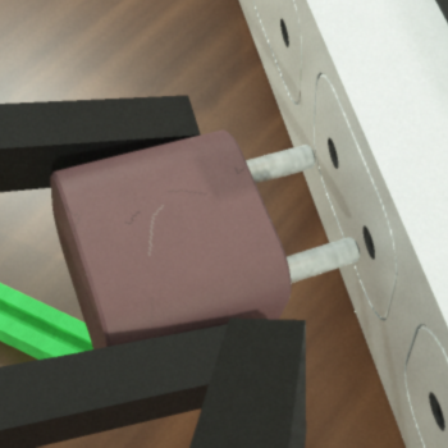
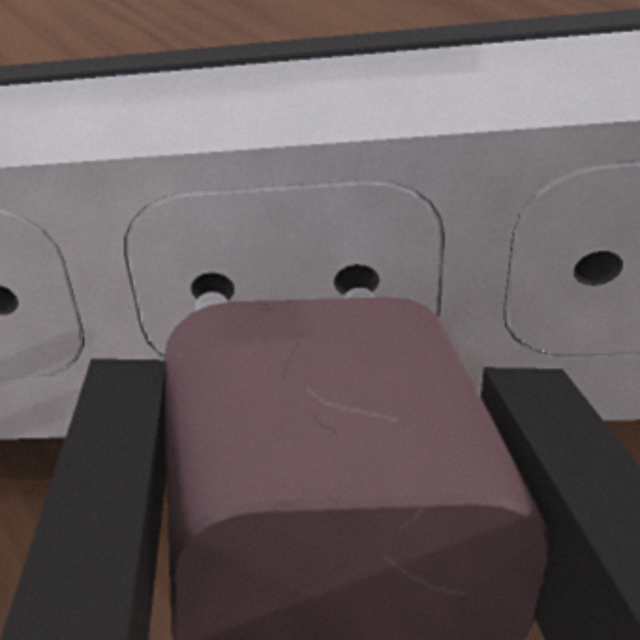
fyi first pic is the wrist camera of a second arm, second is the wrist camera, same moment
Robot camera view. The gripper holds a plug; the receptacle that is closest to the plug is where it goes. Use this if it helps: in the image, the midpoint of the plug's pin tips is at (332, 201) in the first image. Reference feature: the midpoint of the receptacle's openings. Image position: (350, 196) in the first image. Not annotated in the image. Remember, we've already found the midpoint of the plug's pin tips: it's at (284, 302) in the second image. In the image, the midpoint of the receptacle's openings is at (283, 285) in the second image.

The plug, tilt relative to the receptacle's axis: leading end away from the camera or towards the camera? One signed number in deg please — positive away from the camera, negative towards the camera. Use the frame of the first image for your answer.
10.9

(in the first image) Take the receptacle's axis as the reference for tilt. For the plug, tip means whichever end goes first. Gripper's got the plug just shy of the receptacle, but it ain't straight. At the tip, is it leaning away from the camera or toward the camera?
Away

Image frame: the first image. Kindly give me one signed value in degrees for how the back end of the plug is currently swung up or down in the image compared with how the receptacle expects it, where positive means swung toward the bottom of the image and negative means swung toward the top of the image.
+1.5°

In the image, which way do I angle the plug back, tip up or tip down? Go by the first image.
Tip down

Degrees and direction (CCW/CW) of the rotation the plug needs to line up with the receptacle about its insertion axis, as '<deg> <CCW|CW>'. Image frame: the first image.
6.4 CCW

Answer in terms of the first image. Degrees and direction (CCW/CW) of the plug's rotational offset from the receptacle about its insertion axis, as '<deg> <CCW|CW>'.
6.4 CW

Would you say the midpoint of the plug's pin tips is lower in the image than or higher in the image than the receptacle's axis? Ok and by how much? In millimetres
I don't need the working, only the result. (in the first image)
0.0 mm

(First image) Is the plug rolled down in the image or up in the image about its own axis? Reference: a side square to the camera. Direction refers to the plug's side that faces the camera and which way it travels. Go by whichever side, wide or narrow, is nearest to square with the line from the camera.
up
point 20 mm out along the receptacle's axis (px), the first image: (240, 225)
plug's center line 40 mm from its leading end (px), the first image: (107, 267)
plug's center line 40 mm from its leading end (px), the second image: (346, 555)
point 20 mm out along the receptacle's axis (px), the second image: (289, 403)
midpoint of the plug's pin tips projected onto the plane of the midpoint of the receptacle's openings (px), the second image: (283, 285)
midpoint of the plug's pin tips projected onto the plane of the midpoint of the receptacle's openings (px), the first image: (350, 196)
